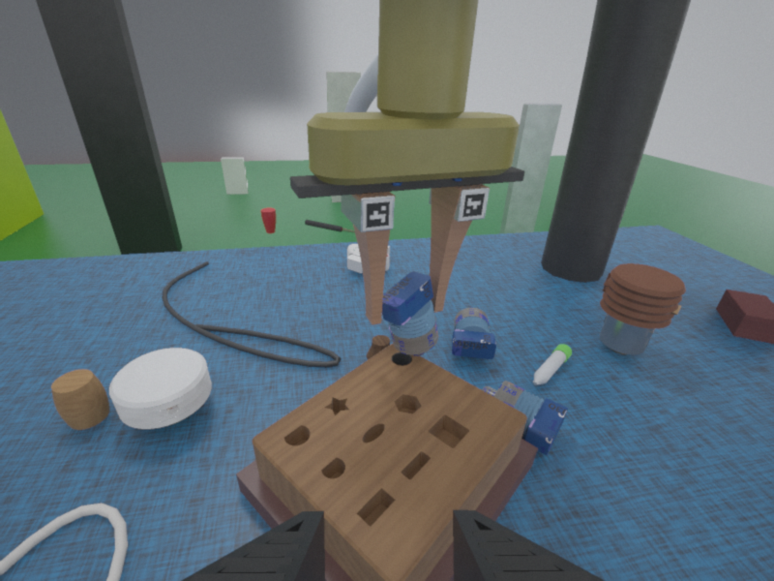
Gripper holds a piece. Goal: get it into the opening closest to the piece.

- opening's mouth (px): (401, 358)
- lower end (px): (418, 350)
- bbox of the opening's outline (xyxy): [391, 352, 411, 365]
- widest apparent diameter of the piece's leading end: 15 px
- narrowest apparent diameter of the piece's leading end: 10 px
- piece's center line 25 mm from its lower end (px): (412, 322)
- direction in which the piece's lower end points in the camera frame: [0.21, 0.81, 0.55]
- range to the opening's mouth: 26.9 cm
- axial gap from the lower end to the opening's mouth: 3 mm
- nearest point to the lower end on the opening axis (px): (401, 354)
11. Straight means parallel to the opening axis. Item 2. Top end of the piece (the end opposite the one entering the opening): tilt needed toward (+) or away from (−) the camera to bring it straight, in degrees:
-6°
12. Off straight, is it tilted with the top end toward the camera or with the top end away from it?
Top toward
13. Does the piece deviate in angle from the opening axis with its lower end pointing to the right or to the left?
right
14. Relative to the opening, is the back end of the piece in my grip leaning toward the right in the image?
No
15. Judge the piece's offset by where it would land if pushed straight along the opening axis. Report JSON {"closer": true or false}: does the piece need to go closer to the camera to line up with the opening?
{"closer": true}
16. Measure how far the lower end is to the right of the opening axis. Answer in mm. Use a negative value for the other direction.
11
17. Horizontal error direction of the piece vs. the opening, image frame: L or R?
R
